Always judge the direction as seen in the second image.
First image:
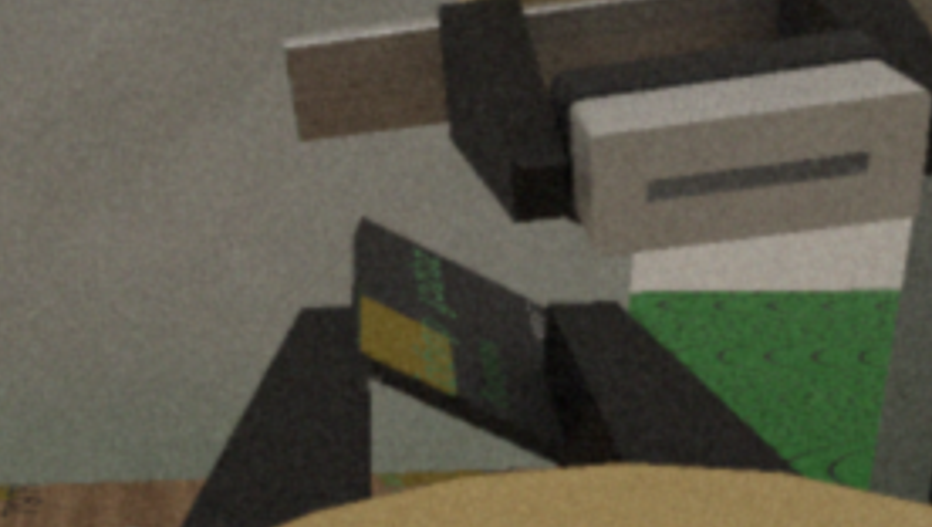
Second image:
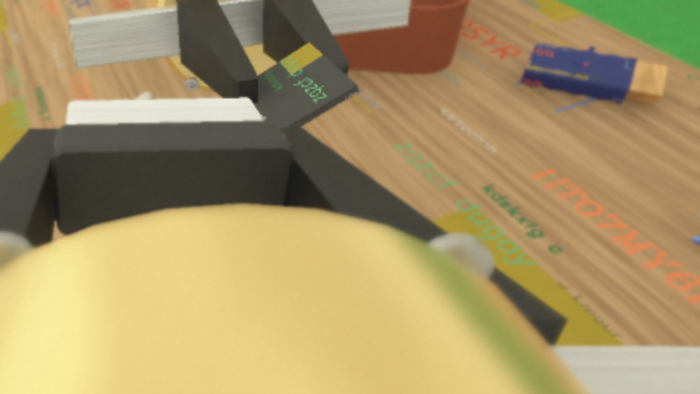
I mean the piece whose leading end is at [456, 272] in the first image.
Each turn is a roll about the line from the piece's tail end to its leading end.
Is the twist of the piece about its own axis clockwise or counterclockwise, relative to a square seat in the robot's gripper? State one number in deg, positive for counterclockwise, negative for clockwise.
29
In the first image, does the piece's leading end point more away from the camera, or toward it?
Away
